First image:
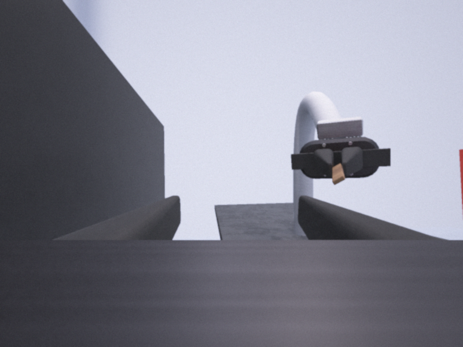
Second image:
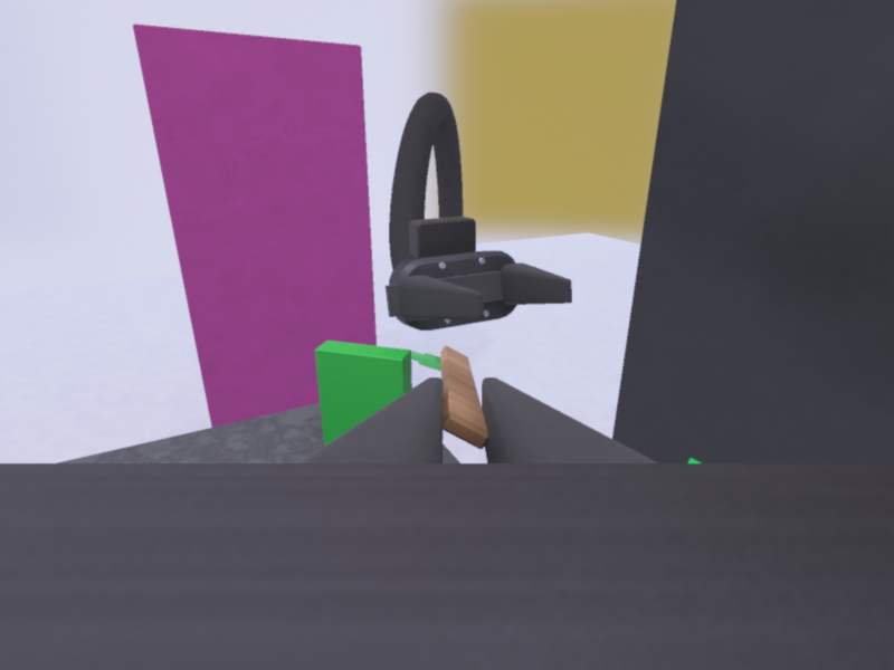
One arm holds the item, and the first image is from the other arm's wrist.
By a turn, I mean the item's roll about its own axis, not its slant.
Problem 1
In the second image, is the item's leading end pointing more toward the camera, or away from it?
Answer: away
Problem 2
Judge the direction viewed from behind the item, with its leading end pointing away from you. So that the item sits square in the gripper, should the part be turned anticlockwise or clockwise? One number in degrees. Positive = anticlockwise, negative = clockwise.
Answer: 29
